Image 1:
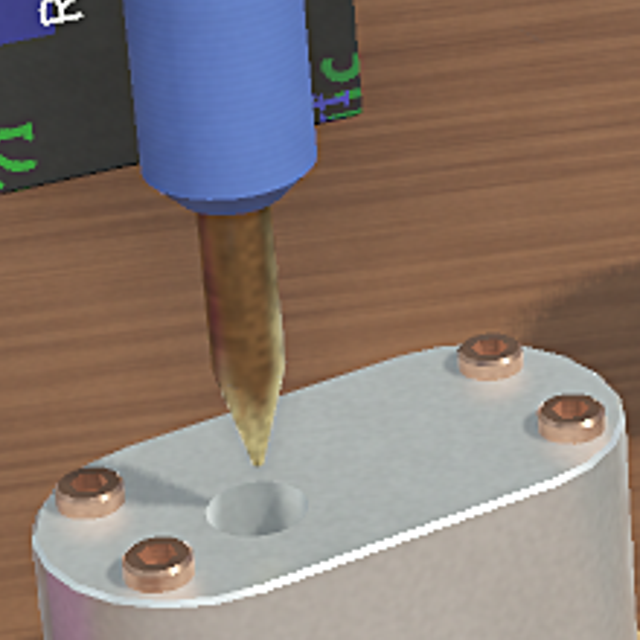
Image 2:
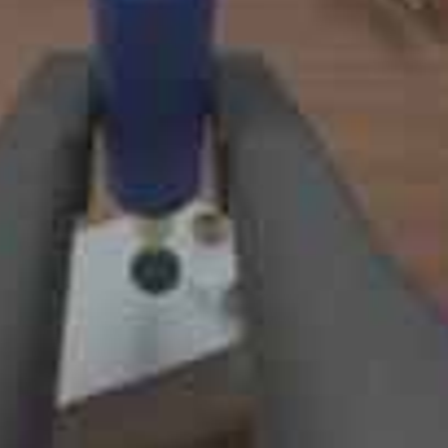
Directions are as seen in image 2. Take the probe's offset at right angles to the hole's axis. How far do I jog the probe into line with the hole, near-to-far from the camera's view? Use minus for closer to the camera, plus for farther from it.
-1 mm
